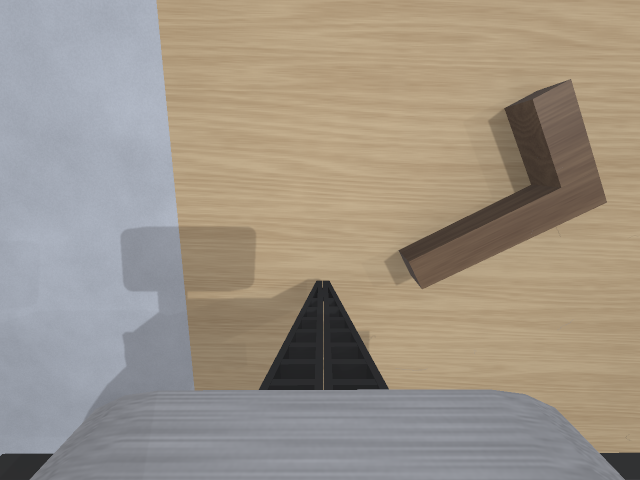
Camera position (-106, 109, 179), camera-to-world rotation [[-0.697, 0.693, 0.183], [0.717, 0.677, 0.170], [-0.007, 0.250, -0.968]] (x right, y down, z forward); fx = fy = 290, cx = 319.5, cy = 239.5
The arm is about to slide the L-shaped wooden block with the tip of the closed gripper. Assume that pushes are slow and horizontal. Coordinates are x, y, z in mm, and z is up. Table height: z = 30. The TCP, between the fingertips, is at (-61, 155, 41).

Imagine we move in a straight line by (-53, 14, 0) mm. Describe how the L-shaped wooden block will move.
It slides along with almost no turn.

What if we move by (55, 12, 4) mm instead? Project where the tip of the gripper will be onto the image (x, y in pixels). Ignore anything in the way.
(267, 379)

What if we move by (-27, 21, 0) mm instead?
(390, 286)

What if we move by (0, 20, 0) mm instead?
(350, 319)

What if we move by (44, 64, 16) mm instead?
(351, 441)
